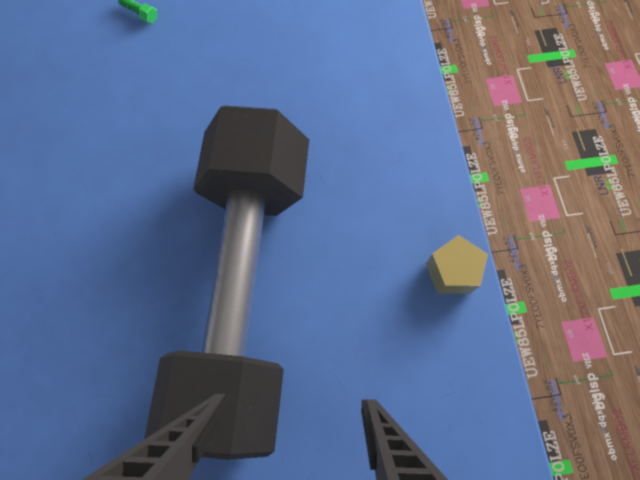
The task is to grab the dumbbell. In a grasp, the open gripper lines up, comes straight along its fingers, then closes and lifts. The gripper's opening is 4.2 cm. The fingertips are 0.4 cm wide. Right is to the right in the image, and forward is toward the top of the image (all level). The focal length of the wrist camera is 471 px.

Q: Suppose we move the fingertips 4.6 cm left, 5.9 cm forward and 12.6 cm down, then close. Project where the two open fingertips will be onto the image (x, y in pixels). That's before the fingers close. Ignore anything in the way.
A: (202, 301) and (270, 303)

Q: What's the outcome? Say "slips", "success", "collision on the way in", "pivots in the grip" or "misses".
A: pivots in the grip

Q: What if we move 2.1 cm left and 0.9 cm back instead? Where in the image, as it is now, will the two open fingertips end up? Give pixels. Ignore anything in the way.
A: (163, 430) and (295, 435)

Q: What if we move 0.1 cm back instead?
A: (230, 405) and (361, 410)

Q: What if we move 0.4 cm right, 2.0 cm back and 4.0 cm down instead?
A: (257, 454) and (366, 459)

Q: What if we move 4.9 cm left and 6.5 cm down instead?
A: (150, 401) and (242, 405)
